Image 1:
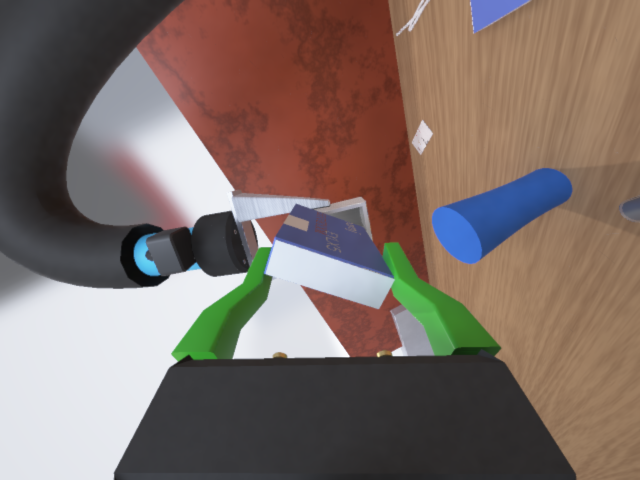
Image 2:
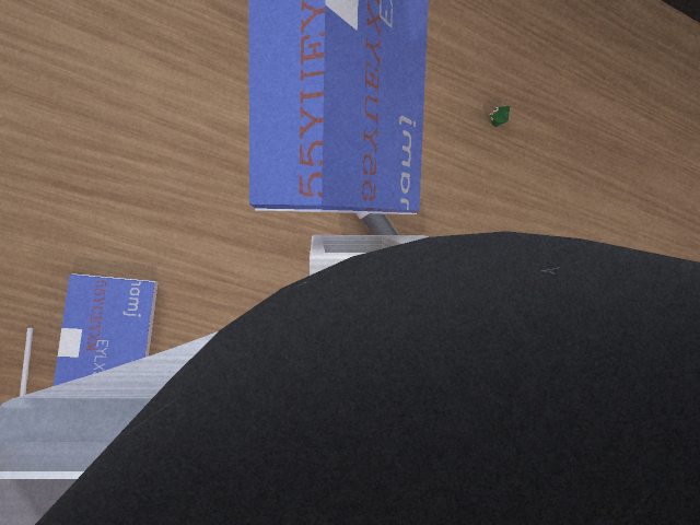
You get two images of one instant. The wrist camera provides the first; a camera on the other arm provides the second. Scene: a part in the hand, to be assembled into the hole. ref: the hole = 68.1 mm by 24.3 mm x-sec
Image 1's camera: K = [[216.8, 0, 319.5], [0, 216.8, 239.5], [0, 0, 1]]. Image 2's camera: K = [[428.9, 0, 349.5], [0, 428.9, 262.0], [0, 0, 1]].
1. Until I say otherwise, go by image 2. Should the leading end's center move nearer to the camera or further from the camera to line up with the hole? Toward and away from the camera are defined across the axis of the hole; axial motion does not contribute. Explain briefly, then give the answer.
Image 2: leading end at (349, 212), hole at (360, 242)
Image 1: leading end at (326, 226), hole at (330, 226)
Let g be the gap along the axis, d the offset away from image 2's camera, and s the offset to the right in image 2
s ≈ -3.7 mm
In image 2 it looks 9.0 mm out along the axis: 1.0 g + 0.08 d = 9.0
In image 1 it looks -3.6 mm across the axis (right is positive): 1.0 d + 0.06 s = -3.6
Solving: g = 9.3 mm, d = -3.4 mm
So: further

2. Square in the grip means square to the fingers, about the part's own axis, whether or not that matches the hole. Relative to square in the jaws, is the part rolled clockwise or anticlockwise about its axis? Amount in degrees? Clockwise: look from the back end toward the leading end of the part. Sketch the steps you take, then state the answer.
Across its leading end, its midline runs from (322, 212) to (378, 213)
Square in the fingers, that would run from (317, 211) to (381, 213)
So it's rolled about 22° clockwise
So: clockwise, 22 deg

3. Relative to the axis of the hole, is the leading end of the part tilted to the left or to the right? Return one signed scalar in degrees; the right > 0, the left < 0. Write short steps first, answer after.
Leading end at (349, 212)
50 mm back along its center line: (353, 43)
If it were straight, that would be at (350, 42)
The difference has a component of 2.6 px to the right
At about 3.37 px/mm, that's 2.6 / 3.37 = 0.8 mm
Its back end leans asin(0.8 / 50) = 1° that way, so its leading end points to the left
So: -1

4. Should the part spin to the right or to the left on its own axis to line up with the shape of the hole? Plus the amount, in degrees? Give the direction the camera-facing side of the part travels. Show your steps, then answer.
Across its leading end, its midline runs from (322, 212) to (378, 213)
Matched to the hole, that would run from (316, 211) to (381, 213)
So it's rolled about 34° to the left
So: right, 34 deg

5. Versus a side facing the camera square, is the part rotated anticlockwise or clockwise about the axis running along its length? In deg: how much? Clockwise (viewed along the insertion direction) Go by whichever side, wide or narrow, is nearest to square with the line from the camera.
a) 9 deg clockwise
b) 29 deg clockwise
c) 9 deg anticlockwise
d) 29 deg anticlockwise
b

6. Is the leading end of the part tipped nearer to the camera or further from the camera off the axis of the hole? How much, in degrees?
nearer, 1 deg

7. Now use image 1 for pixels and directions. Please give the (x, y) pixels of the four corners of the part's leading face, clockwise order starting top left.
(296, 204), (362, 227), (354, 246), (289, 224)

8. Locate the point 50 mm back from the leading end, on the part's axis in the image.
(327, 245)

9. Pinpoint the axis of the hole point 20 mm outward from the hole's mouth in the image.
(330, 232)

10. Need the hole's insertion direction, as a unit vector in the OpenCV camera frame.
[0.02, -0.33, 0.95]

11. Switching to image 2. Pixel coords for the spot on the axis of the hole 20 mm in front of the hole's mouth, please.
(361, 178)

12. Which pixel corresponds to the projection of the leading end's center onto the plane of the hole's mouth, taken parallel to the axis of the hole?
(348, 242)

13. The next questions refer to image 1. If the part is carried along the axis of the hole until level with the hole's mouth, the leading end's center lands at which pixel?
(326, 223)

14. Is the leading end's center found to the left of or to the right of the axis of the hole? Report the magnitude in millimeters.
left, 3.7 mm

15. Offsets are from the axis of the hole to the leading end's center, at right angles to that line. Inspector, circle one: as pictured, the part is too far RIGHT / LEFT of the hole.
Left
